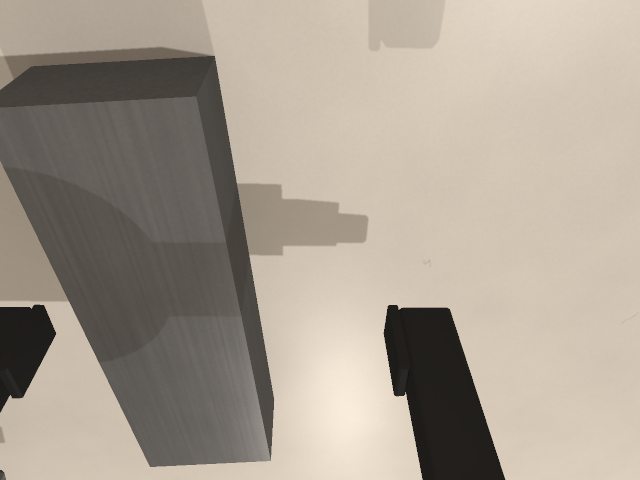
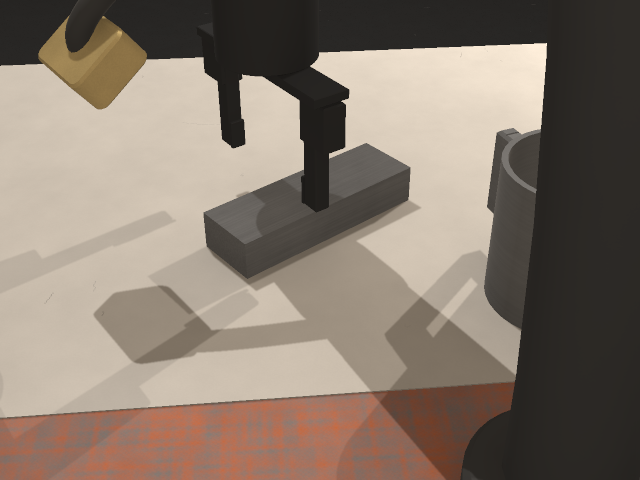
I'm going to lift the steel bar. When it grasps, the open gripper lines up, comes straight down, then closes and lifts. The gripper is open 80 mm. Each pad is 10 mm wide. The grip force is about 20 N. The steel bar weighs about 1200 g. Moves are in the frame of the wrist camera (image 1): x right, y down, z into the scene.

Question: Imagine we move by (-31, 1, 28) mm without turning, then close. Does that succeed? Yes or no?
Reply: Yes
